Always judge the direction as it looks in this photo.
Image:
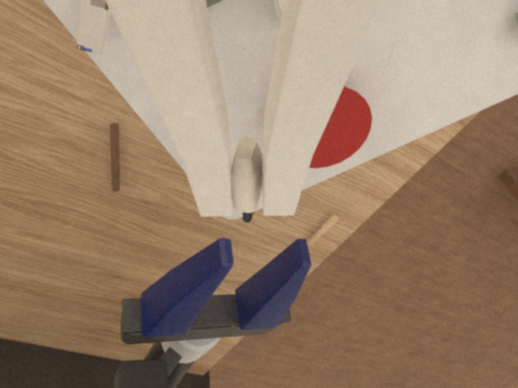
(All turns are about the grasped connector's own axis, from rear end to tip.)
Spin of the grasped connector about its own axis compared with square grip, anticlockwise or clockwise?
Clockwise
